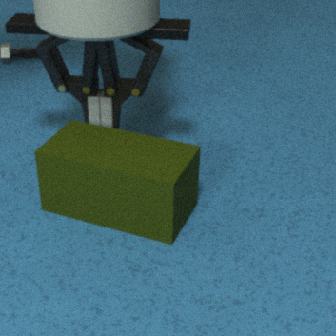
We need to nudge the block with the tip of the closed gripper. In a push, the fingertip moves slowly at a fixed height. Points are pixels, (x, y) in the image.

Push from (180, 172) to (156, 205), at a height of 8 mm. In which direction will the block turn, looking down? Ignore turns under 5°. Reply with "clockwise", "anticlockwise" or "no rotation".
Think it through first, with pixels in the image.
In the image, it goes mostly down.
The center of mass is at (118, 179). Projected to the push's height, it's at (119, 195).
The push's line passes right of the center of mass.
Pushing down, right of the center of mass, turns it clockwise.
Answer: clockwise
